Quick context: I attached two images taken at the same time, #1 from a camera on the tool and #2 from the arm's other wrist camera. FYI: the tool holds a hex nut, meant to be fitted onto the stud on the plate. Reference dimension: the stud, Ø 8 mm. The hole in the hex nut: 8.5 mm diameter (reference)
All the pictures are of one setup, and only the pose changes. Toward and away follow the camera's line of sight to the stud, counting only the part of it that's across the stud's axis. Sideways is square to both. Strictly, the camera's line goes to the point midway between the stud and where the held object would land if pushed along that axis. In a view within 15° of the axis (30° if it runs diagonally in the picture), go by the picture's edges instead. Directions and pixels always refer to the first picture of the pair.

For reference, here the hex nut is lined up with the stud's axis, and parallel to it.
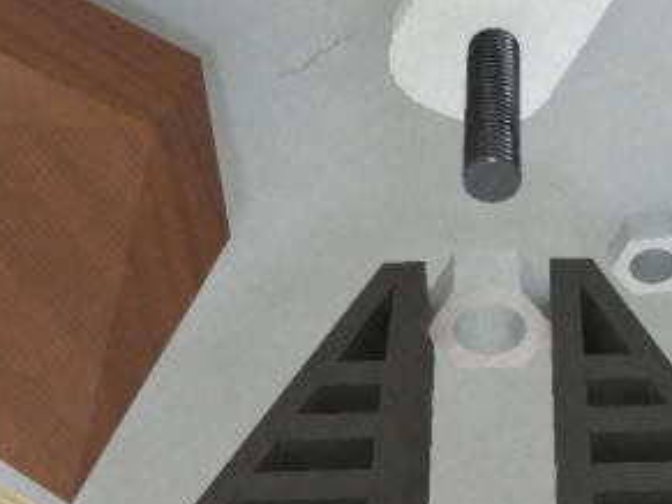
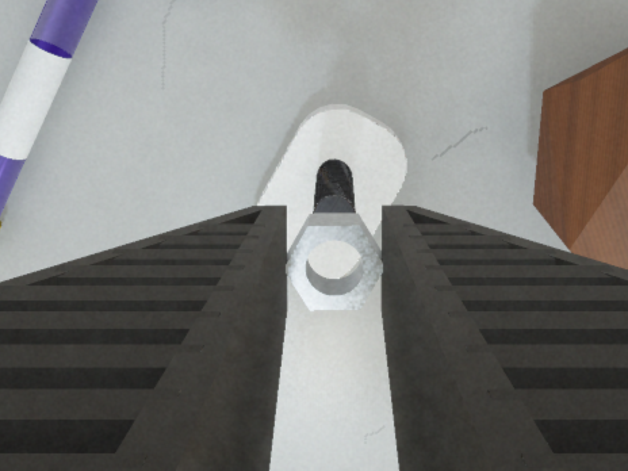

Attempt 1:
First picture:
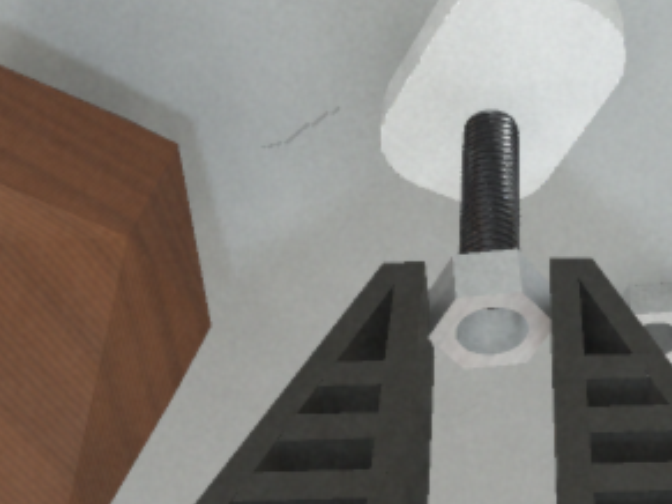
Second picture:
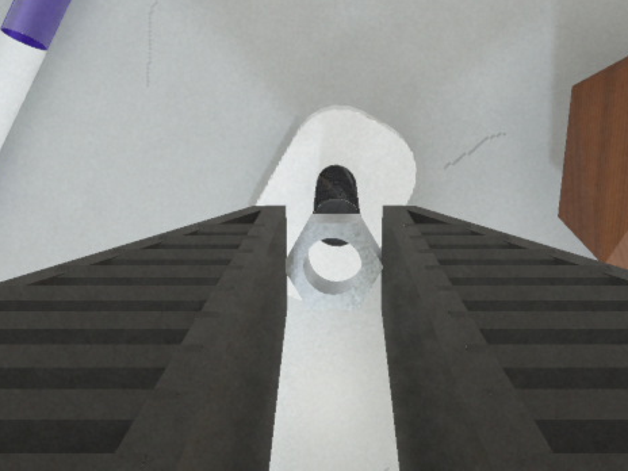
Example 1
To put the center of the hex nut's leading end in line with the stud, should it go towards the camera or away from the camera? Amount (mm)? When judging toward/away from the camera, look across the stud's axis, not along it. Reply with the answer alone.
Away, 4.2 mm
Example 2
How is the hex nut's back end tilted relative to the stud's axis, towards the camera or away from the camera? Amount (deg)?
Away, 2°
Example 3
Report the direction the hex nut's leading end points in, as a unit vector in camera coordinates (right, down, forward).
[-0.10, -0.68, 0.73]

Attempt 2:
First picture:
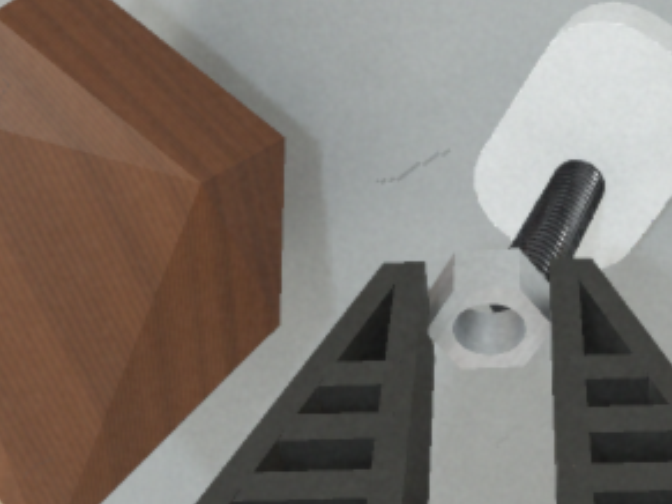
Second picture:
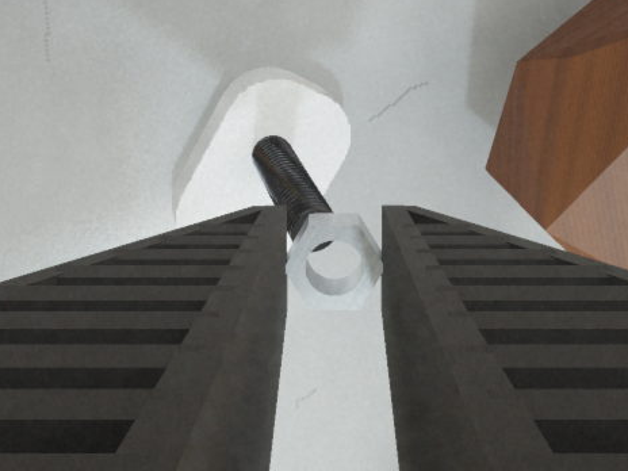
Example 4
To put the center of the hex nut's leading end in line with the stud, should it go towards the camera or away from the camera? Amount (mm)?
Away, 1.6 mm
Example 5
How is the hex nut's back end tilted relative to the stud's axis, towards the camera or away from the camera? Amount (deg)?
Away, 4°
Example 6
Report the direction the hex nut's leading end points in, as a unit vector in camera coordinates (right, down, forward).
[-0.01, -0.62, 0.78]
